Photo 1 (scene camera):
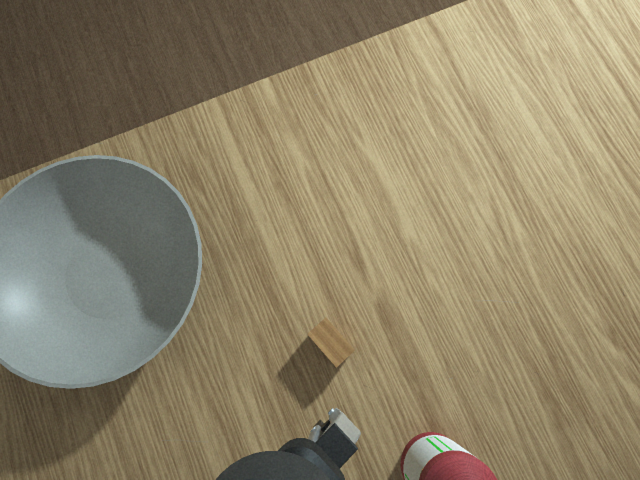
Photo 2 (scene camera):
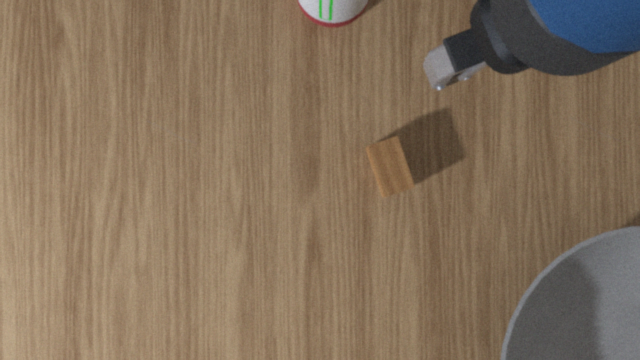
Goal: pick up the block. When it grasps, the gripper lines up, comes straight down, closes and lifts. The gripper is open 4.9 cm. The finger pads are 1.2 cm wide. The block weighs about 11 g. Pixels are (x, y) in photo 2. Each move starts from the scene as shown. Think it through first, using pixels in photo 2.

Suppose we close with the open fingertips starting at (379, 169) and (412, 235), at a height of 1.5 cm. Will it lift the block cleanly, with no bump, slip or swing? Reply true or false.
Way in: a finger hits the block at (383, 154).
Answer: false

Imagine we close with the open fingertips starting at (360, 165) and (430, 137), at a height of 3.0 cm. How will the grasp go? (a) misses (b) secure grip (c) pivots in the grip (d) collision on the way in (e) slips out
Way in: clear.
Between the pads: nothing. They close 0.4 cm short of it.
Answer: a

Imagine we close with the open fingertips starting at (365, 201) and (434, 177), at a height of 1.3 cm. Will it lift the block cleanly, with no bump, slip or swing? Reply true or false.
Way in: clear.
The fingers overlap it by 1.3 cm from their tips.
Width at the pads: 2.0 cm
Once gripped, the pads press on it head-on.
Weight: about 11 g
Center of mass: (389, 167), 1.6 cm horizontally from the middle of where it's gripped
The pads can hold that.
Answer: true

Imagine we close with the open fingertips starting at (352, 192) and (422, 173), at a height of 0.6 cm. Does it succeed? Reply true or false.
Way in: clear.
The fingers overlap it by 2.0 cm from their tips.
Width at the pads: 2.0 cm
Once gripped, the pads press on it head-on.
Weight: about 11 g
Center of mass: (389, 167), 1.0 cm horizontally from the middle of where it's gripped
The pads can hold that.
Answer: true

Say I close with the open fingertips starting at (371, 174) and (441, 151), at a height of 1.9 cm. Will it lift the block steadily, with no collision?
Way in: clear.
The fingers overlap it by 0.8 cm from their tips.
Width at the pads: 2.0 cm
Once gripped, the pads press on it head-on.
Weight: about 11 g
Center of mass: (389, 167), 0.1 cm horizontally from the middle of where it's gripped
The pads can hold that.
Answer: Yes.
